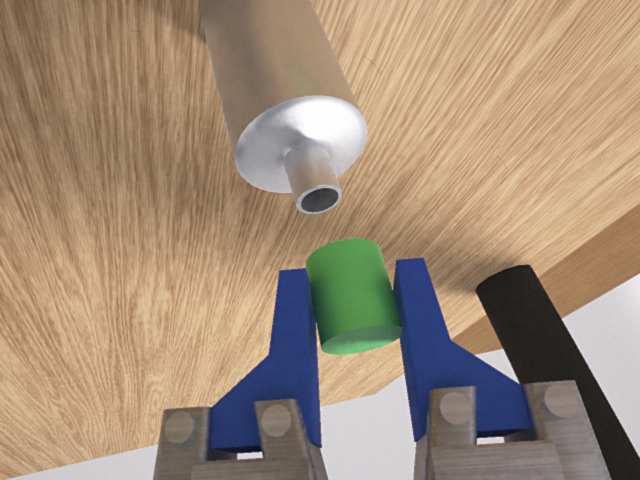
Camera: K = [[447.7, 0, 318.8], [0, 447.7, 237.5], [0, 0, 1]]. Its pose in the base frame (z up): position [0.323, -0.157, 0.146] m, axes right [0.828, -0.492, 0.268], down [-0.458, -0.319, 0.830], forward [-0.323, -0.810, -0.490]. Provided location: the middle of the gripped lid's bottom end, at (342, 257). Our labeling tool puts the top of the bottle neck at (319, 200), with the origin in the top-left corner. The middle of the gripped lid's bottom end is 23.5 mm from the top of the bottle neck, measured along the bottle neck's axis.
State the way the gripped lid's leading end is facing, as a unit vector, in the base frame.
[0.08, -0.04, -1.00]
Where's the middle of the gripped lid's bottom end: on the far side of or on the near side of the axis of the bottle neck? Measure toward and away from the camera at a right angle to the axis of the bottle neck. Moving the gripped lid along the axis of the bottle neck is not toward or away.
near side
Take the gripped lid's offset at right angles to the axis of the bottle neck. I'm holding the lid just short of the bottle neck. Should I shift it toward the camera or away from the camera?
I should shift it away from the camera.
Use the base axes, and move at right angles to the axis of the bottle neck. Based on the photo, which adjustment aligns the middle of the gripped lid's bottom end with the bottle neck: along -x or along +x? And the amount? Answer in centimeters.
0.48 cm -x
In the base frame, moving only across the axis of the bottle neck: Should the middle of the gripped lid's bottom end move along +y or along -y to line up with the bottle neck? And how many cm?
1.12 cm -y
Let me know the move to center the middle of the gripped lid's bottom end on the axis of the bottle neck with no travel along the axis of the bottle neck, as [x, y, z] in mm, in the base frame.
[-4.8, -11.2, 0.0]
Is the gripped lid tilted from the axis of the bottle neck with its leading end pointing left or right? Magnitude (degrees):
5° right
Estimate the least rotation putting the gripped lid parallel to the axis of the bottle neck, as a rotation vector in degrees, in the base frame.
[2, 4, 0]
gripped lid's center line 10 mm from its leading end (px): (353, 301)
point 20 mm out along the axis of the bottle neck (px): (342, 267)
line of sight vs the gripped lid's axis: 63°
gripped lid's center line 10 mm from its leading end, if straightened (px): (357, 300)
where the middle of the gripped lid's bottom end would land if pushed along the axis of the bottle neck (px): (313, 172)
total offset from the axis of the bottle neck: 1.22 cm
